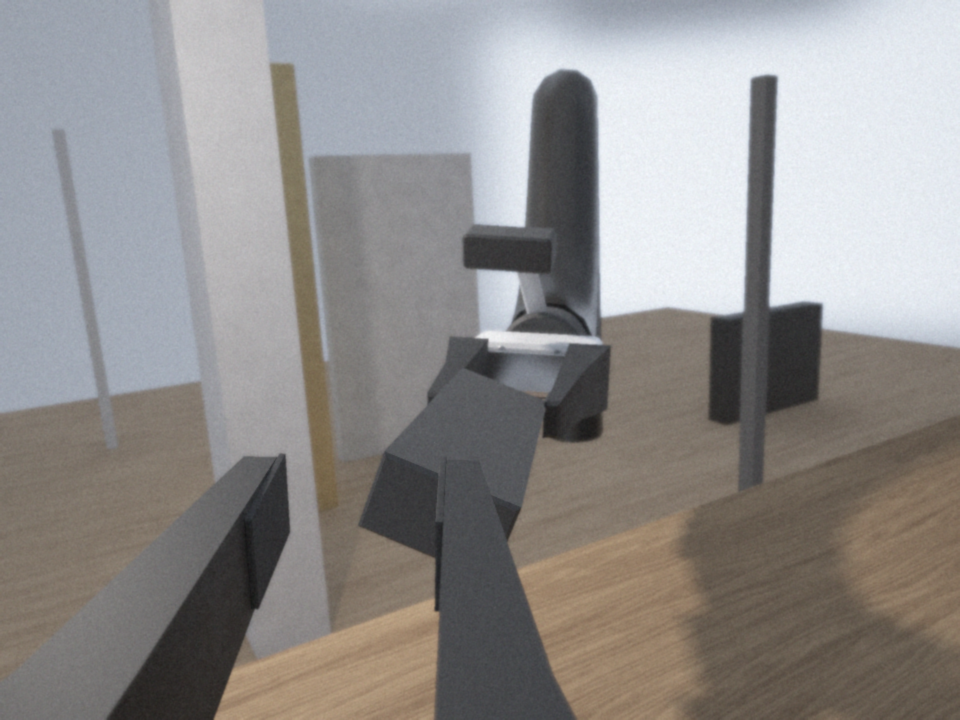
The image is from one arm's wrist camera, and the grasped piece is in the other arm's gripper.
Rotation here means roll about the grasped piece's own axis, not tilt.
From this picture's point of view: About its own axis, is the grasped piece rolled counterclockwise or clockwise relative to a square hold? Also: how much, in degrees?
19° clockwise

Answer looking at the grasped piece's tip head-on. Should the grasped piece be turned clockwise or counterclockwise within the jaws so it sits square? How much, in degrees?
19° counterclockwise

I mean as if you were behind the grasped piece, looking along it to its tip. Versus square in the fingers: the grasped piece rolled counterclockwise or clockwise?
Counterclockwise
